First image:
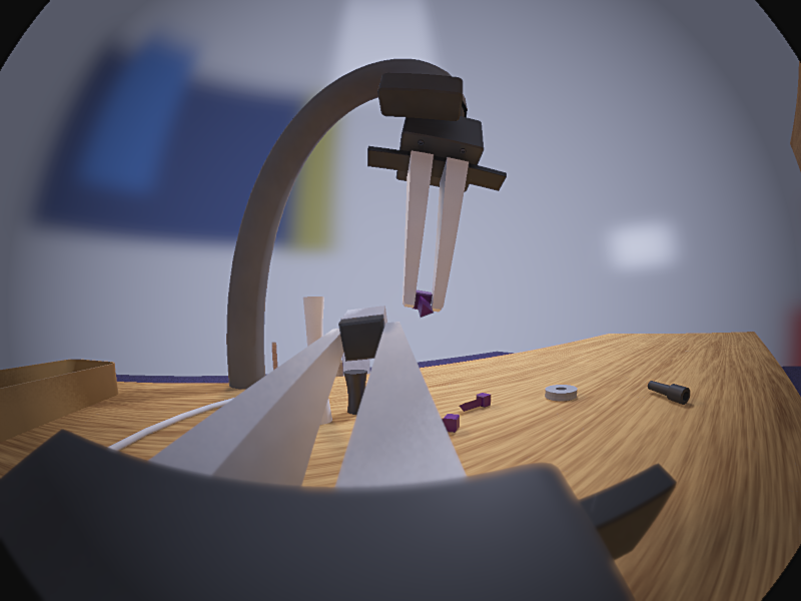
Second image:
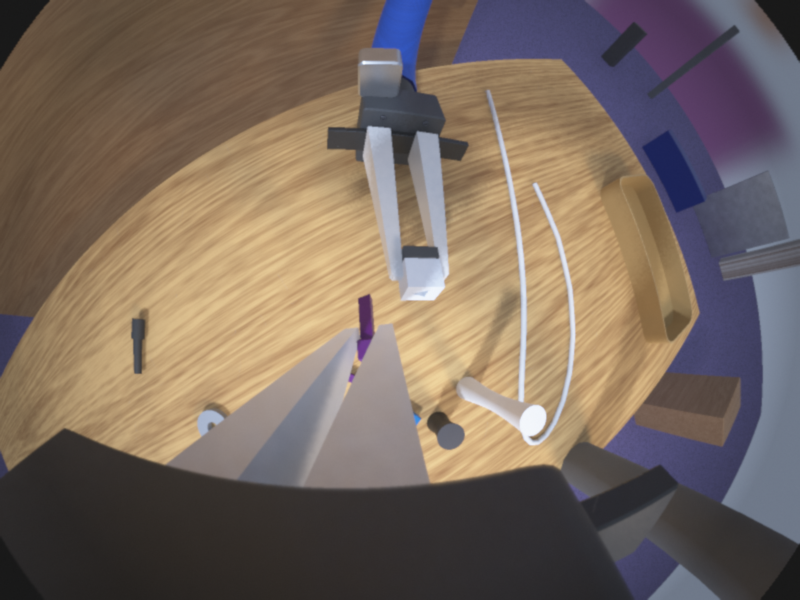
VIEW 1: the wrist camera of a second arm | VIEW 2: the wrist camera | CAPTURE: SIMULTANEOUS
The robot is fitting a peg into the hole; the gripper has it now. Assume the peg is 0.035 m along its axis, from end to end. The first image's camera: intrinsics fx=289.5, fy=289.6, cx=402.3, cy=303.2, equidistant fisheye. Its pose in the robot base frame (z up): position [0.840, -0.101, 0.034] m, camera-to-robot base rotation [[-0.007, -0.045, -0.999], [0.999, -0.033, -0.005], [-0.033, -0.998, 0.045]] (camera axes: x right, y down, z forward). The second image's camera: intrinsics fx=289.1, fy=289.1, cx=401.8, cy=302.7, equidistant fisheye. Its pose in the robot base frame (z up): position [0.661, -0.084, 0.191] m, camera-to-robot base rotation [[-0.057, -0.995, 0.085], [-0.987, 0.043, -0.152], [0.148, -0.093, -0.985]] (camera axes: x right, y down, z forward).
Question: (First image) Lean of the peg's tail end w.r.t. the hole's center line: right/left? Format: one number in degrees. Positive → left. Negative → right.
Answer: 0
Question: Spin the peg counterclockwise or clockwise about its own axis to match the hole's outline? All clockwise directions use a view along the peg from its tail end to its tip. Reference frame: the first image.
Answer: clockwise
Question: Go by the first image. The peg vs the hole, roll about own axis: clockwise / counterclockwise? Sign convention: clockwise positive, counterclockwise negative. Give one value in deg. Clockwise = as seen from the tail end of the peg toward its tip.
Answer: -16
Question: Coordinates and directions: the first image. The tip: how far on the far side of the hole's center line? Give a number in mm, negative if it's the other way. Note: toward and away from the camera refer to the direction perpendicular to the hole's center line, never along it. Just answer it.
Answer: -7.8
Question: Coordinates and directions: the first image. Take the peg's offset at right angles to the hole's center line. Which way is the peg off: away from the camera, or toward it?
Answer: toward
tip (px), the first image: [425, 311]
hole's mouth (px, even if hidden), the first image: [369, 324]
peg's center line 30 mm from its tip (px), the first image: [421, 300]
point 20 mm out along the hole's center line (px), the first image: [372, 315]
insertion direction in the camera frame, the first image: [0.01, 0.22, -0.97]
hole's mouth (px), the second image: [422, 293]
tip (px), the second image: [366, 297]
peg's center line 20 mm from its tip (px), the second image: [369, 333]
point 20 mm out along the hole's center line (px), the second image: [426, 327]
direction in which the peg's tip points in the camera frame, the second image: [-0.10, -0.93, 0.34]
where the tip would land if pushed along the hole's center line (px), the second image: [366, 292]
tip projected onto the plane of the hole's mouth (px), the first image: [426, 312]
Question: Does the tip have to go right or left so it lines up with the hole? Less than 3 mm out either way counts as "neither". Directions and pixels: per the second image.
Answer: right
